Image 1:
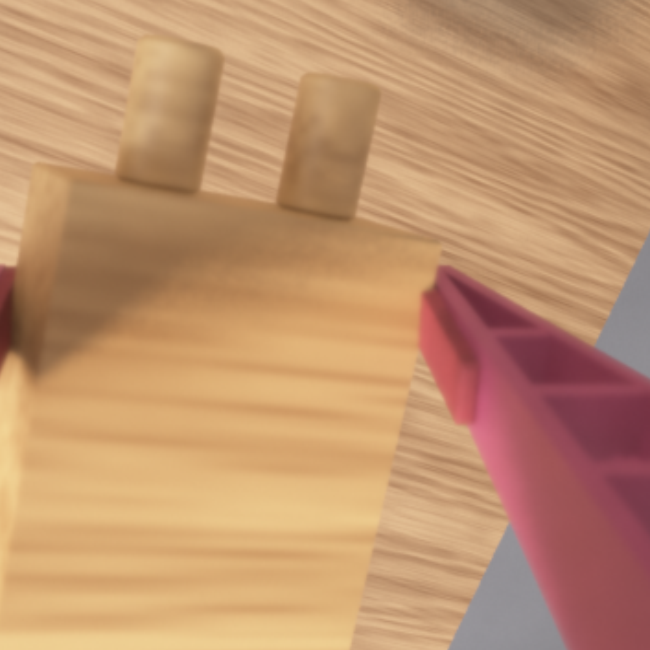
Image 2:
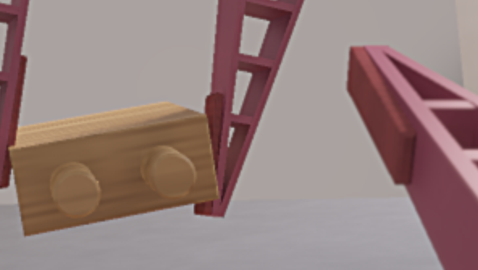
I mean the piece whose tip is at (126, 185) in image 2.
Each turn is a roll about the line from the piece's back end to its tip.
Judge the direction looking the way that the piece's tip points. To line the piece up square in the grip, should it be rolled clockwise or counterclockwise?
Counterclockwise

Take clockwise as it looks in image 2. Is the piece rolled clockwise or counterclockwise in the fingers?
Counterclockwise
